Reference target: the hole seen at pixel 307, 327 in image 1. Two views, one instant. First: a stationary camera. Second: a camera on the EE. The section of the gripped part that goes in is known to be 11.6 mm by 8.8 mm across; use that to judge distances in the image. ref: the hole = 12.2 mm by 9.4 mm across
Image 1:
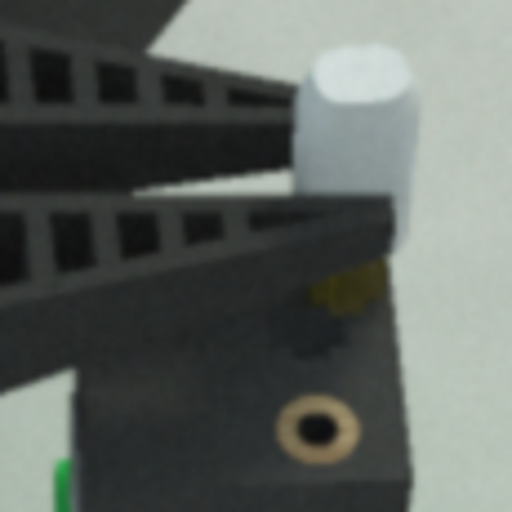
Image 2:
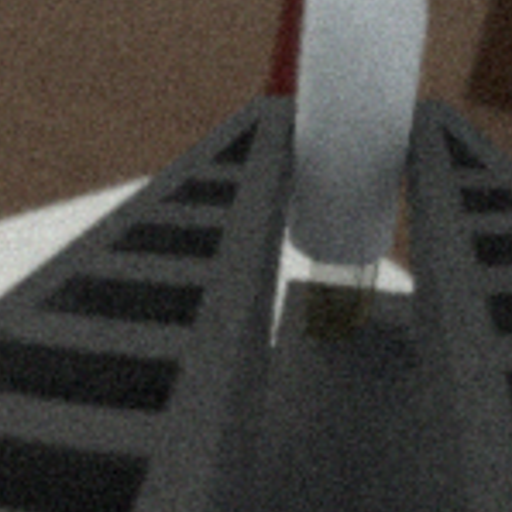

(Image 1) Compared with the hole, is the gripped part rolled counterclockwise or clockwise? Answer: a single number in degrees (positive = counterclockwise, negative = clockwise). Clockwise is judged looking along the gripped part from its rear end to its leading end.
3
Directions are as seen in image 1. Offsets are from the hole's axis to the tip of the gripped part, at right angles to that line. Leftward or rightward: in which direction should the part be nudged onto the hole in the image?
Leftward
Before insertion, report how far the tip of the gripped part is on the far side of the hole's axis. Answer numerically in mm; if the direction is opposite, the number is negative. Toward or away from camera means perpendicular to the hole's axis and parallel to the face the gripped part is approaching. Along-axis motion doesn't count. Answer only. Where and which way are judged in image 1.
8
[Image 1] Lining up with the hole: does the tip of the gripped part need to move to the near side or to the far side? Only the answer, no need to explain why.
Near side
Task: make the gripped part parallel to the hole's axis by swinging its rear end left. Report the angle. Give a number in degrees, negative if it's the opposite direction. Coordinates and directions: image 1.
-1
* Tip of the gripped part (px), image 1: [343, 286]
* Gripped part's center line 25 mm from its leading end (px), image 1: [352, 188]
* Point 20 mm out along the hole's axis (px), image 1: [316, 250]
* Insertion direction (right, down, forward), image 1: [-0.02, 0.56, 0.83]
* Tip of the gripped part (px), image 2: [328, 314]
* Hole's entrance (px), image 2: [380, 350]
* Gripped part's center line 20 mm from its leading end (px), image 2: [343, 194]
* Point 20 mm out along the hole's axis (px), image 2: [401, 227]
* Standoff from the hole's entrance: 0 mm
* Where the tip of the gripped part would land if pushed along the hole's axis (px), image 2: [328, 315]
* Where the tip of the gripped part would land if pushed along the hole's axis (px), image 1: [343, 287]
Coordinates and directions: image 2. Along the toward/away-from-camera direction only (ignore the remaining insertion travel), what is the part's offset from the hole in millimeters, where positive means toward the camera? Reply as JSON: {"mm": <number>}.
{"mm": -6}
